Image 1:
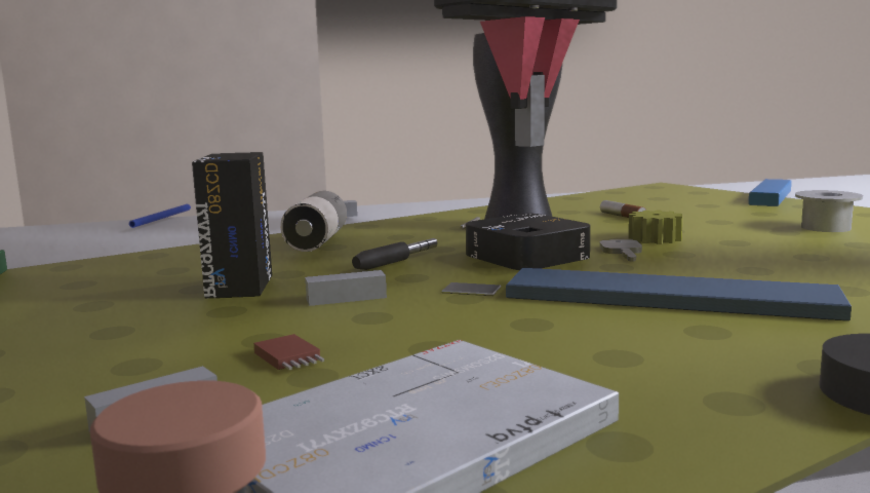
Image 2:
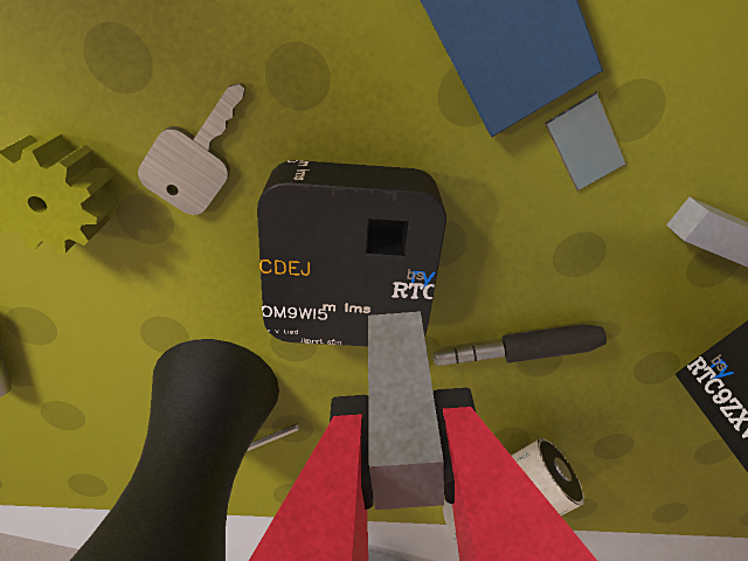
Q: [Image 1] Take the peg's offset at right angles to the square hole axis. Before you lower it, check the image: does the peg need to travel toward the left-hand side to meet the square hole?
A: Yes
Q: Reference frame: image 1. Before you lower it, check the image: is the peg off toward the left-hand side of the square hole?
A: No
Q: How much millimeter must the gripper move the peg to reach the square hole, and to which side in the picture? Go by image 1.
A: 1.2 mm to the left
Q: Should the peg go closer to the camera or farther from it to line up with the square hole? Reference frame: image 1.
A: Farther
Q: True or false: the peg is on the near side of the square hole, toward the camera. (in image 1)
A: True
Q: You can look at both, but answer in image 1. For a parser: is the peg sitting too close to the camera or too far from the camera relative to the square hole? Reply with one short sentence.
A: It is too close to the camera.
